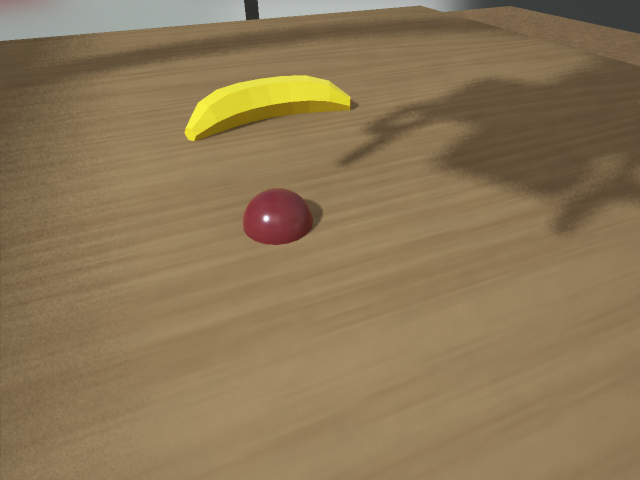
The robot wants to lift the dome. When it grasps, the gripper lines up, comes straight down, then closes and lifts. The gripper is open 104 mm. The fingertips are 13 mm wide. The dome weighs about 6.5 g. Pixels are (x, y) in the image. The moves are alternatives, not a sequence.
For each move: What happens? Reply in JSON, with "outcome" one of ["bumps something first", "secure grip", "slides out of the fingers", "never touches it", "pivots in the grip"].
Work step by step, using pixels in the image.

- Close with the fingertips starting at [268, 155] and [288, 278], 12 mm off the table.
Way in: clear.
The fingers overlap it by 6 mm from their tips.
They meet a corner or a slope.
That's too steep for friction to hold.
Answer: {"outcome": "slides out of the fingers"}

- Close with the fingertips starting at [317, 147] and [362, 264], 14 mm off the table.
Way in: clear.
Between the pads: nothing. They close 12 mm to the side of it.
Answer: {"outcome": "never touches it"}

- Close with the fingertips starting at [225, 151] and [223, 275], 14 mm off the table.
Way in: clear.
Between the pads: nothing. They close 8 mm to the side of it.
Answer: {"outcome": "never touches it"}

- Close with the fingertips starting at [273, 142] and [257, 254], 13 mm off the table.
Way in: clear.
The fingers overlap it by 4 mm from their tips.
They meet a corner or a slope.
That's too steep for friction to hold.
Answer: {"outcome": "slides out of the fingers"}

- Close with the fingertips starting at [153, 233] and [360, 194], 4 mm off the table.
Way in: clear.
The fingers overlap it by 13 mm from their tips.
Width at the pads: 32 mm
Once gripped, the pads press on it about 15° from head-on.
Weight: about 6.5 g
Center of mass: [277, 212], 5 mm horizontally from the middle of where it's gripped
The pads can hold that.
Answer: {"outcome": "secure grip"}
